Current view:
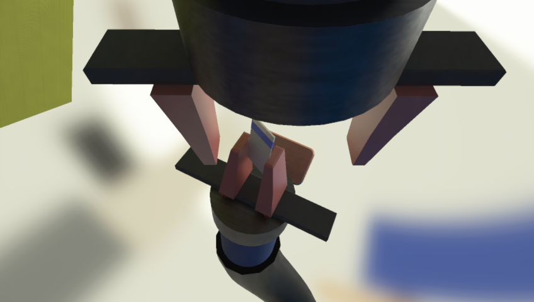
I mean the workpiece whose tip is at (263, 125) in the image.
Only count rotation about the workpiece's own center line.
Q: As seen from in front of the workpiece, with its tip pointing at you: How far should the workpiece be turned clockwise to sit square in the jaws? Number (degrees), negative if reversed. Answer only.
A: -26

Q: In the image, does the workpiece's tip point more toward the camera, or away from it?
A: Toward

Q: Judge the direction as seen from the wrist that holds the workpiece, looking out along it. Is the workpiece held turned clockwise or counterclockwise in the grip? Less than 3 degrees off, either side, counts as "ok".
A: Counterclockwise

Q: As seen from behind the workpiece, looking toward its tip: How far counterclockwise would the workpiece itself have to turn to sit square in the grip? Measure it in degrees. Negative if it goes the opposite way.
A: -26

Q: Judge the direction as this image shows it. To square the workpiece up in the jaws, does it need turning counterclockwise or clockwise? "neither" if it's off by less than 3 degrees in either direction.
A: Counterclockwise
